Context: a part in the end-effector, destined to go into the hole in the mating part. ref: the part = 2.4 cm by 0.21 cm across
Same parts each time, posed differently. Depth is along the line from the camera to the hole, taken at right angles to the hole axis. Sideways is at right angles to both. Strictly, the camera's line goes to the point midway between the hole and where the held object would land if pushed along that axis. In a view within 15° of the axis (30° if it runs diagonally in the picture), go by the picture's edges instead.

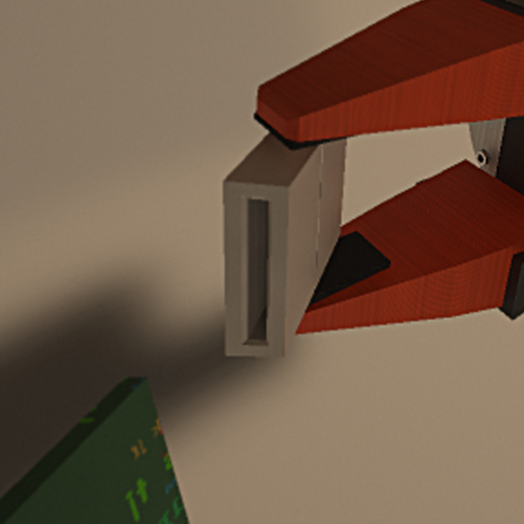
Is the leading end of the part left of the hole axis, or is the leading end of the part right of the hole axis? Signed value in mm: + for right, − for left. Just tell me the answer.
2.5
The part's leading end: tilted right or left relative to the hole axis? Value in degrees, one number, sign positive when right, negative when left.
9
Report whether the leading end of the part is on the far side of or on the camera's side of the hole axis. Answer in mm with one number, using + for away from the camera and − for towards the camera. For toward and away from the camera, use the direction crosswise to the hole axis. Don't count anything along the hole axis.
4.5

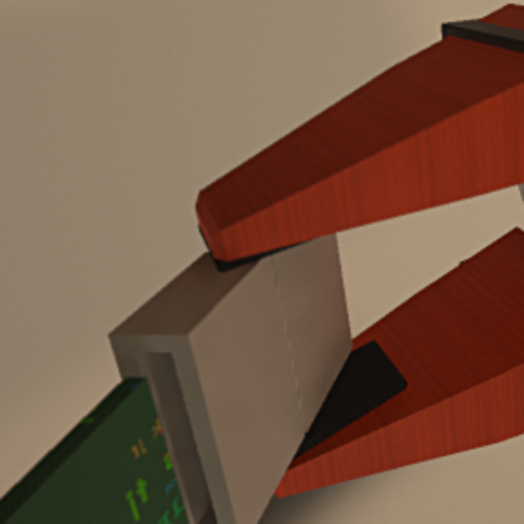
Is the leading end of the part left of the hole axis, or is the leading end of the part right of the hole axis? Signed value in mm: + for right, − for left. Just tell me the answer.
0.0
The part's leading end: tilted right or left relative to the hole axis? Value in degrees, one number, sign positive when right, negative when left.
0
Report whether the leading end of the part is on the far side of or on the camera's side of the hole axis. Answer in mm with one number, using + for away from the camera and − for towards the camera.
0.0

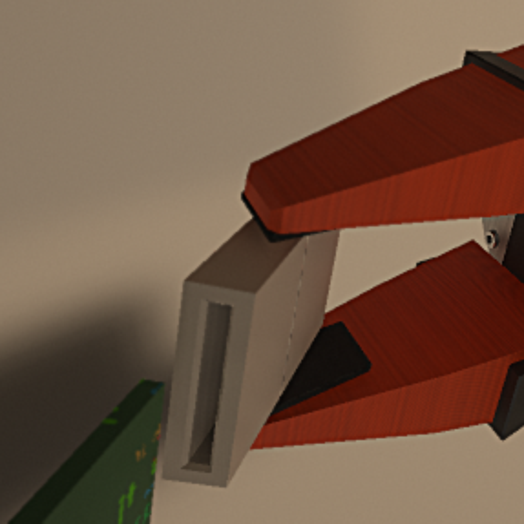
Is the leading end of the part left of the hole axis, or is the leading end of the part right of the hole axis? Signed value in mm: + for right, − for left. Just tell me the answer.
0.2
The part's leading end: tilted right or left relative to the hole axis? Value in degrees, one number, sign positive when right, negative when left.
0
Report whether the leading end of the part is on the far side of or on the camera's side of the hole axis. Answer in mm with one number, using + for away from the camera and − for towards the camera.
0.0

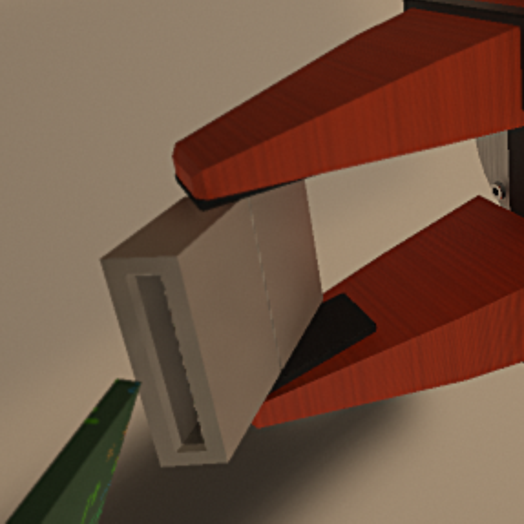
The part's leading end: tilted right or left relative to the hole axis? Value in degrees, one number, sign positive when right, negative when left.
-6
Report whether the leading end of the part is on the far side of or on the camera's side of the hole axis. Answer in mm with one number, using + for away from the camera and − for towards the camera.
4.0

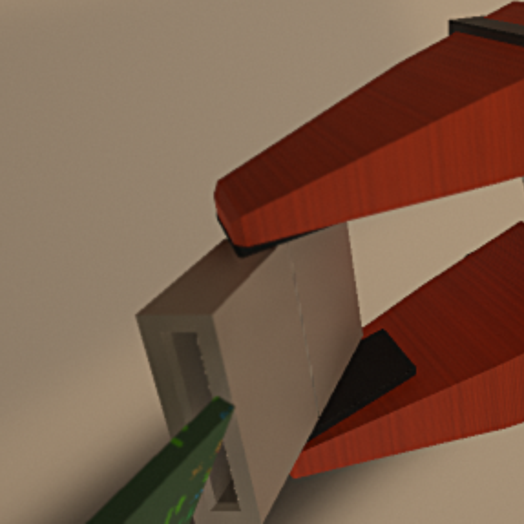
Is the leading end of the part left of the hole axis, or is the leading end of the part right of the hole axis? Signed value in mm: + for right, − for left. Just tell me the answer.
2.6
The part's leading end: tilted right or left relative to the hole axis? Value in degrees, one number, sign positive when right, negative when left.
9

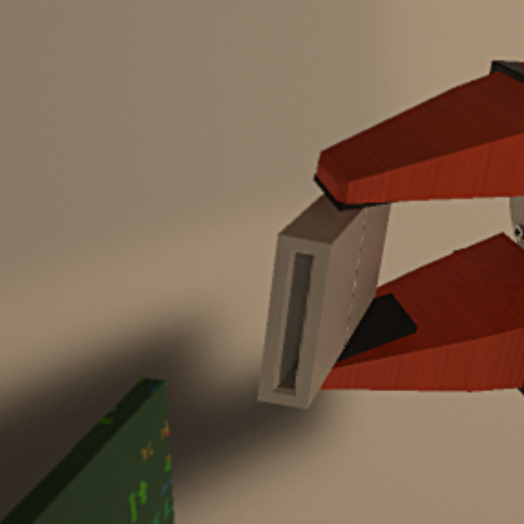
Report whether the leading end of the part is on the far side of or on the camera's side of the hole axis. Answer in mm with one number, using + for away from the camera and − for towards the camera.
-3.1

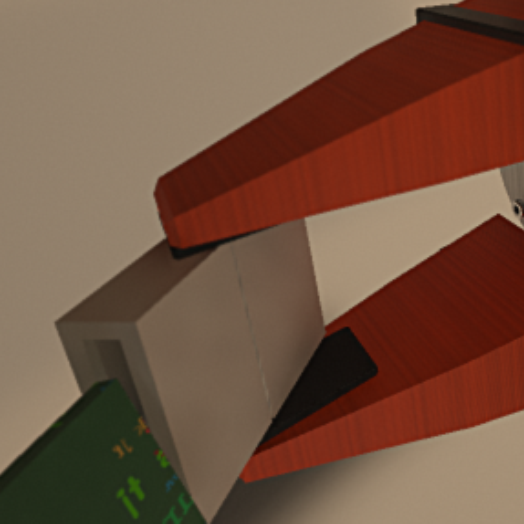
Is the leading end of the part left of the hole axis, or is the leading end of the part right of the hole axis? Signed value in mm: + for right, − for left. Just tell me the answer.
4.4
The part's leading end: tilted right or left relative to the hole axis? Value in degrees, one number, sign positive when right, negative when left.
0

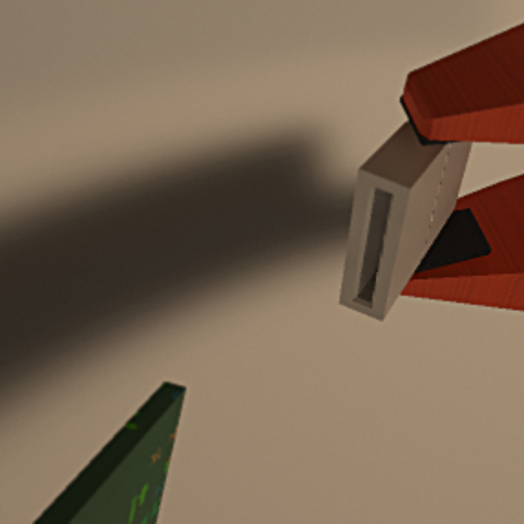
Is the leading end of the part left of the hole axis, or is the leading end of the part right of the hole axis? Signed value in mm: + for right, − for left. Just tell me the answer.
-3.4
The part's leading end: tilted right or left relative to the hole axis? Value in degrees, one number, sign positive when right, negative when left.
-3
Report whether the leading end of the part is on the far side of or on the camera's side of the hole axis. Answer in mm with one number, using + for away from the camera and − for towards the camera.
4.8
